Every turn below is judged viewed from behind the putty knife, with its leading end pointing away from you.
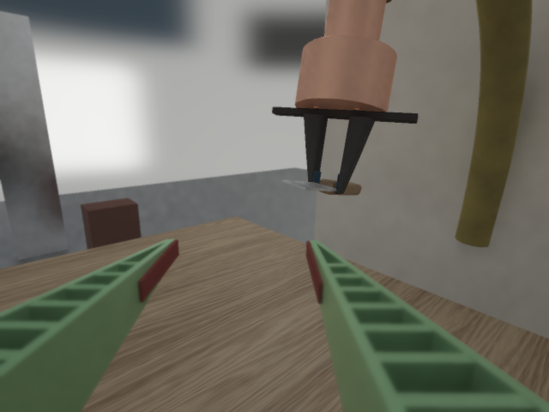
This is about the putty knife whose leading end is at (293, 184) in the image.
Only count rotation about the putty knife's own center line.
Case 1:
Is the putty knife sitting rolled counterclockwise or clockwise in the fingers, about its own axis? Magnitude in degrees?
6.9° counterclockwise

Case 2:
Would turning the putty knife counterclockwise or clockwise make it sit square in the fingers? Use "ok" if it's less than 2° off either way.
Clockwise

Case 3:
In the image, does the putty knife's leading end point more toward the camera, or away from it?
Toward
